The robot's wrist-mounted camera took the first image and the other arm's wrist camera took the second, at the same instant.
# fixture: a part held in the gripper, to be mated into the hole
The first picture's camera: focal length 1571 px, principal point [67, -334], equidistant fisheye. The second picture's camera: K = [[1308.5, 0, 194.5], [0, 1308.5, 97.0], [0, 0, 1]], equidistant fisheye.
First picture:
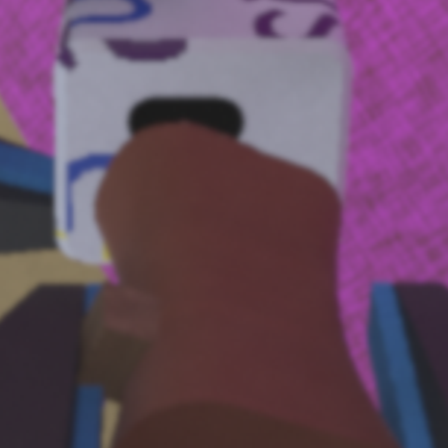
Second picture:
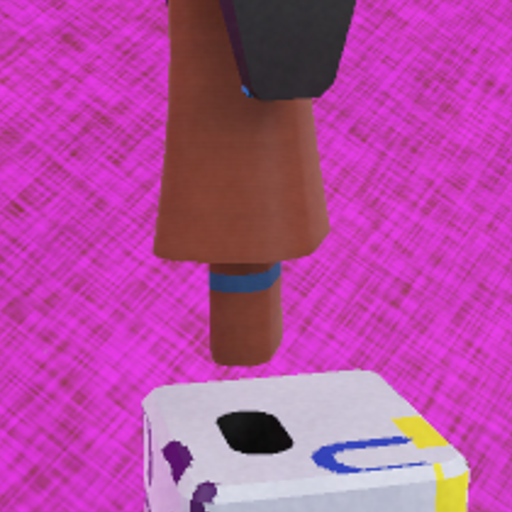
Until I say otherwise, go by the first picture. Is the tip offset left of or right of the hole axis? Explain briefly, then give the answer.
Tip at [210, 157], hole at [185, 122]
Gap along the axis ≈ 6.9 mm
Pushed straight in, it lands at [208, 122]
Its miss has a component of 22.9 px right
Scale that way ≈ 10.56 px/mm
Offset = 22.9 / 10.56 = 2.2 mm
=> right

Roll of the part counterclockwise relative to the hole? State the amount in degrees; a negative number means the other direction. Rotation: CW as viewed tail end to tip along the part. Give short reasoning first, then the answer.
Across its tip, its midline runs from [159, 138] to [261, 175]
Matched to the hole, that would run from [154, 157] to [267, 155]
So it's rolled about 23° clockwise
=> -23

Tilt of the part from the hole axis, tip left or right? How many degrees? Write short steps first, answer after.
Tip at [210, 157]
30 mm back along its center line: [238, 348]
If it were straight, that would be at [220, 348]
The difference has a component of 17.4 px right
At about 13.58 px/mm, that's 17.4 / 13.58 = 1.3 mm
Its tail end leans asin(1.3 / 30) = 2° that way, so its tip points left
=> left, 2 degrees

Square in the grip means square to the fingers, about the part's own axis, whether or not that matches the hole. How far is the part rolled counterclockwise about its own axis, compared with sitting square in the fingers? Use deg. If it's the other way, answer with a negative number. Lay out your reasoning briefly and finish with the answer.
Across its tip, its midline runs from [159, 138] to [261, 175]
Square in the fingers, that would run from [154, 157] to [267, 155]
So it's rolled about 23° clockwise
=> -23
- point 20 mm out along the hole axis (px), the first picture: [188, 231]
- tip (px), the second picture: [247, 351]
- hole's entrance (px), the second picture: [253, 431]
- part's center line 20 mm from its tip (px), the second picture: [242, 127]
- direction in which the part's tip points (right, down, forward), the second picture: [0.03, 1.00, 0.07]
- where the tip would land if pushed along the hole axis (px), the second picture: [248, 423]

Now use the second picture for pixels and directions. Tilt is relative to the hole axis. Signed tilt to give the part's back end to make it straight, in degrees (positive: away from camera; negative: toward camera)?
-2°
